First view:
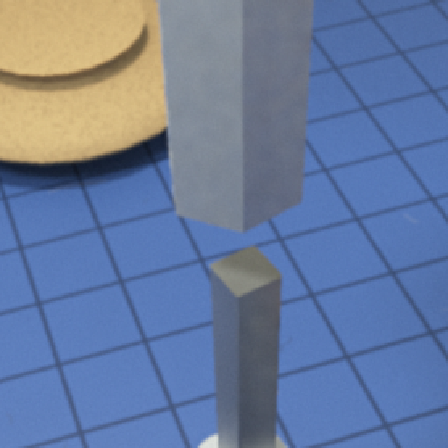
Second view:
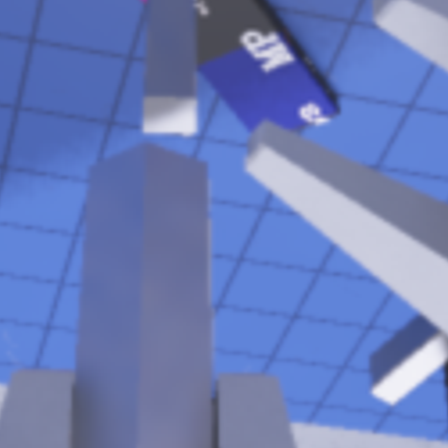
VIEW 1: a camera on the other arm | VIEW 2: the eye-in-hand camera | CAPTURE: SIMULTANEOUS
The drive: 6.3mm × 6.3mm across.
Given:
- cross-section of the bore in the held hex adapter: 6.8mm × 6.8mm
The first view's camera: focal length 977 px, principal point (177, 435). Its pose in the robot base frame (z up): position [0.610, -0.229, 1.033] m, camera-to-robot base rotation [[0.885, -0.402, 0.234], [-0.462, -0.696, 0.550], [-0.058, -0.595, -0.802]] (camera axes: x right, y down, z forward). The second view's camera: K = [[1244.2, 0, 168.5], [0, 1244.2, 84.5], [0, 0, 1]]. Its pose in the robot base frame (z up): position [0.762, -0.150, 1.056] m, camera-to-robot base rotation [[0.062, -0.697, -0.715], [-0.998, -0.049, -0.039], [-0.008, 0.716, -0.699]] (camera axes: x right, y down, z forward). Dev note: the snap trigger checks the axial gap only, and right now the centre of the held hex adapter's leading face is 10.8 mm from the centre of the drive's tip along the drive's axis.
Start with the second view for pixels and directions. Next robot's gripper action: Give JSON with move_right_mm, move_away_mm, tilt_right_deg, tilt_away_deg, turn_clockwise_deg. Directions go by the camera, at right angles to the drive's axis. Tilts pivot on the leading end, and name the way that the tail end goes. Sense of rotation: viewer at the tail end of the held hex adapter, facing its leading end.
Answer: {"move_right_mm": 2.1, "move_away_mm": 0.0, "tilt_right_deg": 0, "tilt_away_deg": 0, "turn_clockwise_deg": 5}
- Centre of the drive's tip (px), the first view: (245, 270)
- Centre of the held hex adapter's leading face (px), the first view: (234, 187)
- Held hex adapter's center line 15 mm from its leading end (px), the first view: (233, 63)
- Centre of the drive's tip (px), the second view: (169, 115)
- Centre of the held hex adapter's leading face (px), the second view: (150, 184)
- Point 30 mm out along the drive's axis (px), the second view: (167, 326)
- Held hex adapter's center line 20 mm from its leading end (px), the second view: (147, 332)
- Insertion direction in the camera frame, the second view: [0.01, -0.72, 0.70]
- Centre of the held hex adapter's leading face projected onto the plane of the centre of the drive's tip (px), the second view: (152, 115)
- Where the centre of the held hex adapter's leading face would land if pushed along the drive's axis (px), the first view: (235, 260)
